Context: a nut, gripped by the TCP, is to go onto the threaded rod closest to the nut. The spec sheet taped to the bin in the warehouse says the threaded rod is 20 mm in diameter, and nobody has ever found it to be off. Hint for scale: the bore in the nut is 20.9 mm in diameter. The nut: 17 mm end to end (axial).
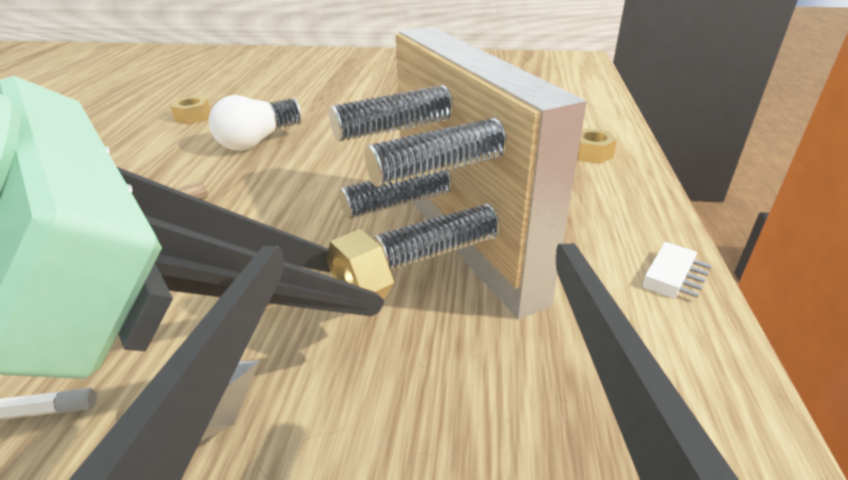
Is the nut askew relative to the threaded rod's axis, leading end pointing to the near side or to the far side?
Far side

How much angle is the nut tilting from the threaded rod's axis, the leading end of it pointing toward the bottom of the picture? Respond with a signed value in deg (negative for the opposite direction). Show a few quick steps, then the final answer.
Leading end at [373, 263]
10 mm back along its center line: [356, 271]
If it were straight, that would be at [354, 269]
The difference has a component of 2.5 px toward the bottom of the picture
At about 2.04 px/mm, that's 2.5 / 2.04 = 1.2 mm
Its tail end leans asin(1.2 / 10) = 7° that way, so its leading end points toward the top of the picture
So: -7

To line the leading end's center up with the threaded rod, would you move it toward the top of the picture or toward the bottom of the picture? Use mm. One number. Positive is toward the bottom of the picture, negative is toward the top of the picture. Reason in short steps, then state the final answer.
Leading end at [373, 263], threaded rod at [379, 253]
Gap along the axis ≈ 4.2 mm
Pushed straight on, it lands at [381, 261]
Its miss has a component of 7.7 px toward the bottom of the picture
Scale that way ≈ 2.0 px/mm
Offset = 7.7 / 2.0 = 3.8 mm
So: -3.8

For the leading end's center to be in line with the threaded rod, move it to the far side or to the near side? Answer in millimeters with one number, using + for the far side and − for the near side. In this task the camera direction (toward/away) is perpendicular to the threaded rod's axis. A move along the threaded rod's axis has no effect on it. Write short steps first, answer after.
Leading end at [373, 263], threaded rod at [379, 253]
Gap along the axis ≈ 4.2 mm
Pushed straight on, it lands at [381, 261]
Its miss has a component of 0.2 px to the near side
Scale that way ≈ 0.53 px/mm
Offset = 0.2 / 0.53 = 0.4 mm
So: 0.4

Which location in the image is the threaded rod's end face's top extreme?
[374, 236]

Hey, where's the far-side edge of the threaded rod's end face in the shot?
[374, 255]

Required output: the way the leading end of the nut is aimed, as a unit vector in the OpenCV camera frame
[0.80, -0.36, 0.47]

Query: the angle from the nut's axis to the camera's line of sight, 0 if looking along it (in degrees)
68
